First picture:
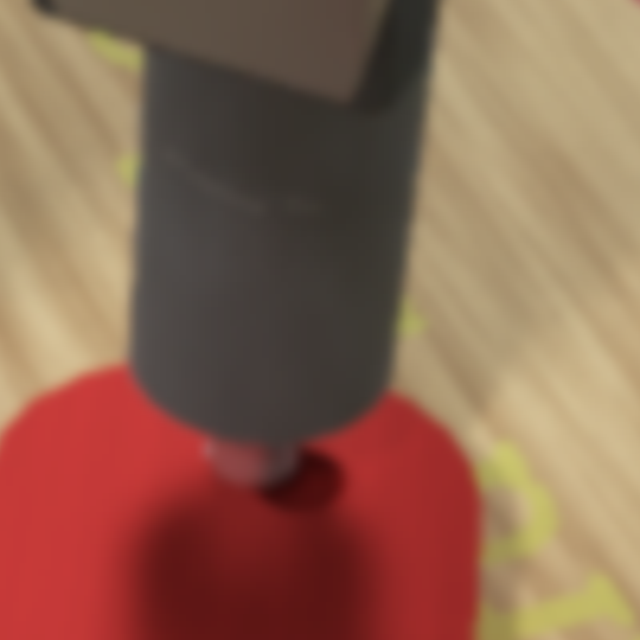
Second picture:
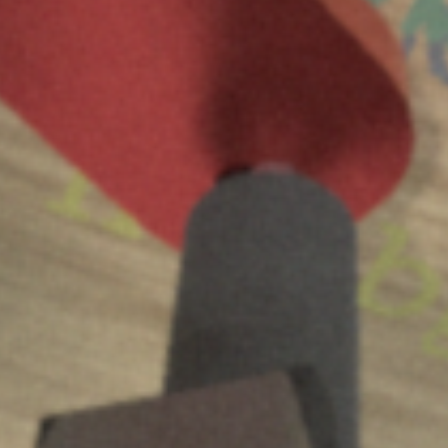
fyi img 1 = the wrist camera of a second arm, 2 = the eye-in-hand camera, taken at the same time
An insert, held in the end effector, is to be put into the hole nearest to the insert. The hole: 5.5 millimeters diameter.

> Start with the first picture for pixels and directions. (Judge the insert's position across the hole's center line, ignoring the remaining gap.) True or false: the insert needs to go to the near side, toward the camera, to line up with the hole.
True
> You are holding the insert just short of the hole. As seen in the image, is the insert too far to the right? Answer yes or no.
No
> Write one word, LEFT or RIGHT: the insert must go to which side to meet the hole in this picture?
RIGHT
